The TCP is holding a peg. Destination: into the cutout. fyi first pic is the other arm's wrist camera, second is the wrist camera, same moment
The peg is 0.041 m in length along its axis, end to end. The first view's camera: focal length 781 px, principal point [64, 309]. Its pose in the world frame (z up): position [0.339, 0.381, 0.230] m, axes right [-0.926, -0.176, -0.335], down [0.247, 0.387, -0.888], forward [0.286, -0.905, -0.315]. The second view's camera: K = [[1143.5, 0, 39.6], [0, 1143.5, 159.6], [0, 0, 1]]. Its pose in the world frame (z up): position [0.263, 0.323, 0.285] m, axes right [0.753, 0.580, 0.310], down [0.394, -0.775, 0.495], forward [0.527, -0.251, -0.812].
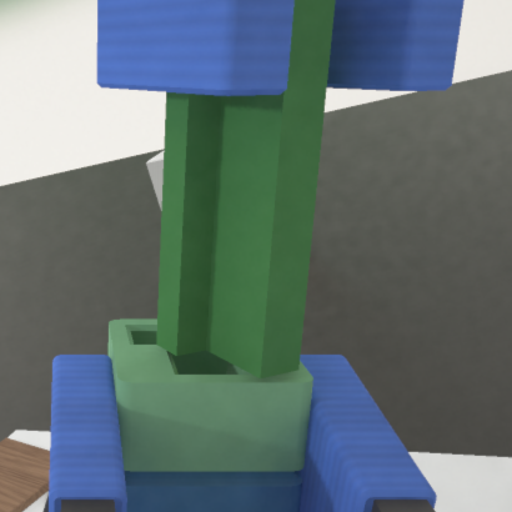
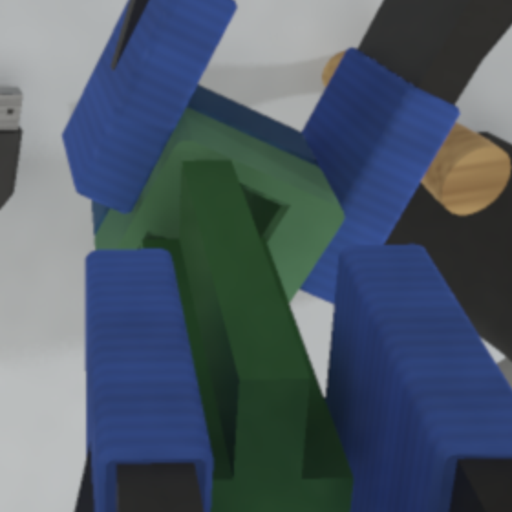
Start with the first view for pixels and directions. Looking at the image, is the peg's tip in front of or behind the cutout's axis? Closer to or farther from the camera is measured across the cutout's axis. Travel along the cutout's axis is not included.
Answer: In front
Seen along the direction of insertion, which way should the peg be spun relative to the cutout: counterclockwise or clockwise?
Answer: It should be spun clockwise.
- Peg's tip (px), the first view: [239, 353]
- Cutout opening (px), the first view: [201, 347]
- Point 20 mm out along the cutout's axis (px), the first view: [210, 182]
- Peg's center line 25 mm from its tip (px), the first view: [255, 136]
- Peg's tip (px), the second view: [204, 216]
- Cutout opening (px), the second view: [219, 251]
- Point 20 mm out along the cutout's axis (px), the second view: [247, 349]
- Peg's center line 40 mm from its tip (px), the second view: [267, 443]
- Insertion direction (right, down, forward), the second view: [0.00, -0.41, 0.91]
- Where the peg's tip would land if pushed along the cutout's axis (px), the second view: [203, 214]
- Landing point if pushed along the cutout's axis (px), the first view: [238, 357]
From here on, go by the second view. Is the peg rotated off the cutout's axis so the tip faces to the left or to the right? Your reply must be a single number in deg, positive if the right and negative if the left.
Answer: 0
